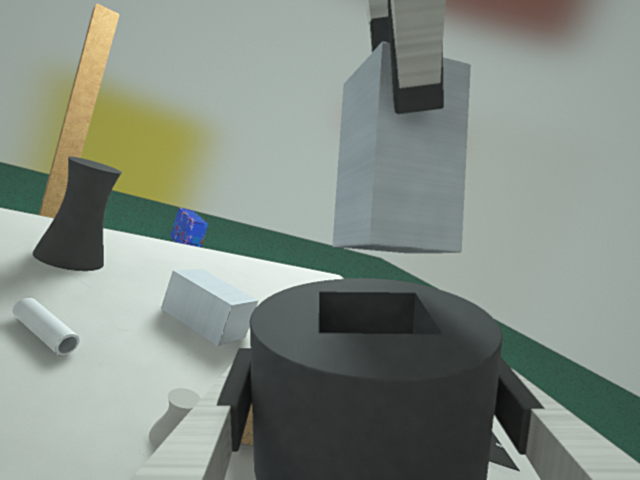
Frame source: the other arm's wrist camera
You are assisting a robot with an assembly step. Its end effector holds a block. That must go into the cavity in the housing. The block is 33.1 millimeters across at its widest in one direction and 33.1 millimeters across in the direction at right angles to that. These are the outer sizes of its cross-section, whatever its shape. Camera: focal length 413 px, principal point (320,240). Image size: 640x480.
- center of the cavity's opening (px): (373,310)
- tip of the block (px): (392,249)
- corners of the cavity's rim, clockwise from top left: (319,291), (415,292), (443,334), (318,333)
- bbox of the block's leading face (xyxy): [333, 244, 459, 253]
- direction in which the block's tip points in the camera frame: [-0.07, 1.00, -0.06]
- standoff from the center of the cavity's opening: 17.2 mm
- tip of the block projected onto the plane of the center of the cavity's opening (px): (390,296)
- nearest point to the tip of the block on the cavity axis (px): (375,259)
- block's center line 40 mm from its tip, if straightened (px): (397,132)

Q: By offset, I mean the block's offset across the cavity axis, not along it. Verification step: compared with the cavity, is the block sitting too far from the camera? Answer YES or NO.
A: YES

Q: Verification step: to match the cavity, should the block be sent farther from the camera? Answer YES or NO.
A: NO

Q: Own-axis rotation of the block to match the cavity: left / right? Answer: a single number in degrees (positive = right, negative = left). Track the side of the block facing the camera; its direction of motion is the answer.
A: -18

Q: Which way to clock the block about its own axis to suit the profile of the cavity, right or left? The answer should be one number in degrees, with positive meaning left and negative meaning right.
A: 18

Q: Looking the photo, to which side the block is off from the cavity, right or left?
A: Right

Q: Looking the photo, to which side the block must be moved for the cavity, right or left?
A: Left

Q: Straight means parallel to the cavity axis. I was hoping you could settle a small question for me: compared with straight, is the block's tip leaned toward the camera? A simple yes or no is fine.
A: Yes

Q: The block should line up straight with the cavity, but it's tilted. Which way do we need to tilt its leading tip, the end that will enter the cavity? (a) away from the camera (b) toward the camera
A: a

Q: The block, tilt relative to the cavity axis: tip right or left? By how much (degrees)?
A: left, 1°

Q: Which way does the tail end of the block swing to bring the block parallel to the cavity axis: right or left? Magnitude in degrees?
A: left, 1°

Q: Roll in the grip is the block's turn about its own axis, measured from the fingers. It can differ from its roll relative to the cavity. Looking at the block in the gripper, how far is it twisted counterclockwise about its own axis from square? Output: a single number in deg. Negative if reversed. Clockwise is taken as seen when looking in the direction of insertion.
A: 17
